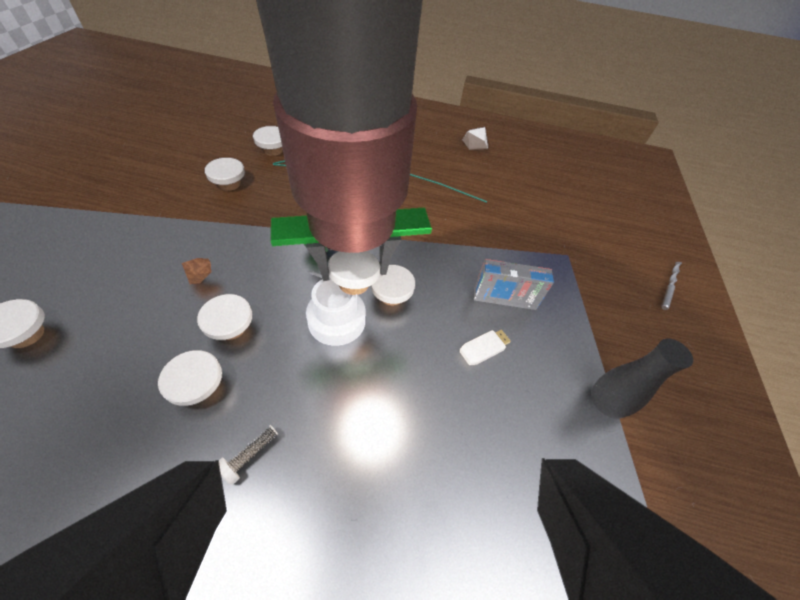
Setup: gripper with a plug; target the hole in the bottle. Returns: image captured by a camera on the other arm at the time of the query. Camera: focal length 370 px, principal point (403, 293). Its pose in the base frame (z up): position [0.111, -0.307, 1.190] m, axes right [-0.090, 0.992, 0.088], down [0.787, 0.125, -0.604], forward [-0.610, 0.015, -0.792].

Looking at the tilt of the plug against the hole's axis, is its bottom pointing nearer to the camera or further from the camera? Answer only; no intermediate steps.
Nearer
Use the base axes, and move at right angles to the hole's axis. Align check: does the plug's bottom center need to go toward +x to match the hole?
Yes
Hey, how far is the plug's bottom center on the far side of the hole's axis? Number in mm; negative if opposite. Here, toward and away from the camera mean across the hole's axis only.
5
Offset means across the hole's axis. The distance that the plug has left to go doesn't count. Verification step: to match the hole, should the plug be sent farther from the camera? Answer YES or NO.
NO
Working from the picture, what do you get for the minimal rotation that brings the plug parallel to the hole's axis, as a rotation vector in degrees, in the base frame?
[1, 9, 0]
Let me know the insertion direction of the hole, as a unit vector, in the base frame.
[0.00, 0.00, -1.00]
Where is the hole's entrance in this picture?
(334, 293)
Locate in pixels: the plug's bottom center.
(353, 284)
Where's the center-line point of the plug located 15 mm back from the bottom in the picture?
(354, 271)
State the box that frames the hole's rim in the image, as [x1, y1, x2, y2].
[315, 279, 352, 308]
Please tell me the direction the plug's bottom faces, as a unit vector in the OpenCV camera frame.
[-0.13, 0.72, 0.68]
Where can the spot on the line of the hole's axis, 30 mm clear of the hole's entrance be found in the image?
(331, 270)
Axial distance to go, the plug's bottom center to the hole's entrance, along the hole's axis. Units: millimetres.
4 mm
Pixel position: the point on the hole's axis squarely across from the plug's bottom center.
(334, 290)
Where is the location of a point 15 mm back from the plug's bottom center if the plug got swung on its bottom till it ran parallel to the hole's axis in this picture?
(353, 273)
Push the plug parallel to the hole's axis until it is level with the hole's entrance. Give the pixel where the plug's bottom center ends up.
(353, 287)
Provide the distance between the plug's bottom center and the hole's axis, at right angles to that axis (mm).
18
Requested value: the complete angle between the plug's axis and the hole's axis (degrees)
10
